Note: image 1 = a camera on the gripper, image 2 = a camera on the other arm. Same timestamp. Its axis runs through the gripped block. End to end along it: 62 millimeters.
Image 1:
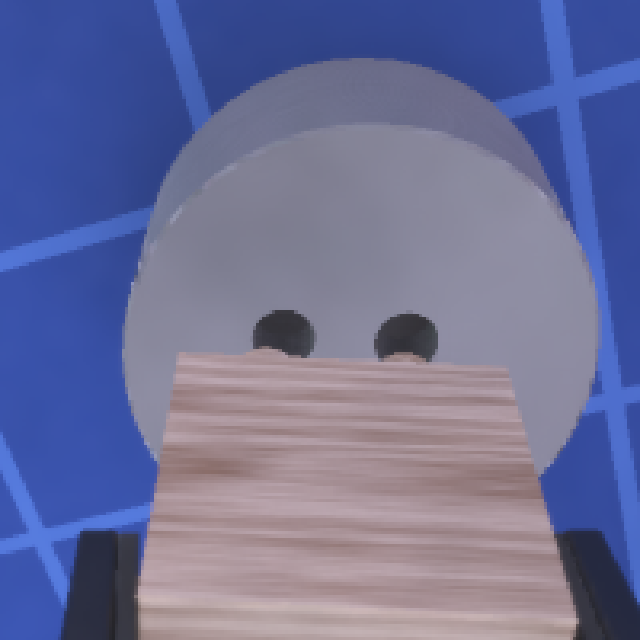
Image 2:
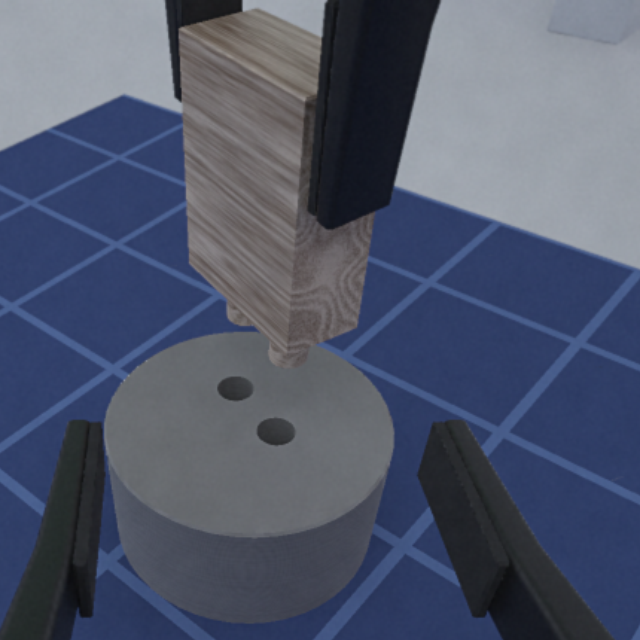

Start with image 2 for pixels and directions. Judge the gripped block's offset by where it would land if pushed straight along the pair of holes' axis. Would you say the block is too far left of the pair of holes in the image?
No
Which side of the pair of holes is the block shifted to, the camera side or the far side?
The far side, 4.0 mm.
